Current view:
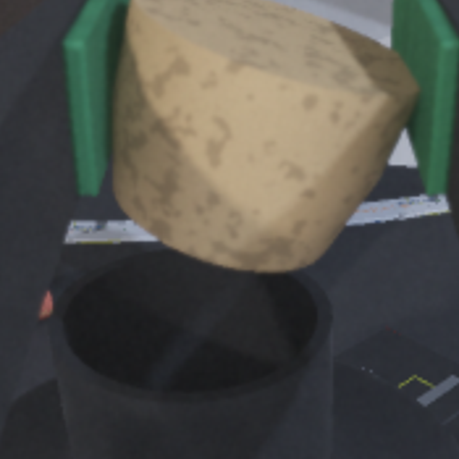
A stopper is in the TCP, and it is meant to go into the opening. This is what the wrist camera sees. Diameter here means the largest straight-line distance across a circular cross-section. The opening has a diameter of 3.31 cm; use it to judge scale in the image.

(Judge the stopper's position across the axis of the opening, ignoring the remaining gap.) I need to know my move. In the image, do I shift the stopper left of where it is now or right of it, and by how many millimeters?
Left of it, 5 mm
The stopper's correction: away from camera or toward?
Away from the camera.
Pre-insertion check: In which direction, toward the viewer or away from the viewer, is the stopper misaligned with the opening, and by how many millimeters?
Toward the viewer, 2 mm
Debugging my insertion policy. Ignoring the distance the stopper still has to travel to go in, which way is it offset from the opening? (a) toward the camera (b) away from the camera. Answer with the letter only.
a
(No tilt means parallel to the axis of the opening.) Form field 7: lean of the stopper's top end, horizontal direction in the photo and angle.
Right, 19°
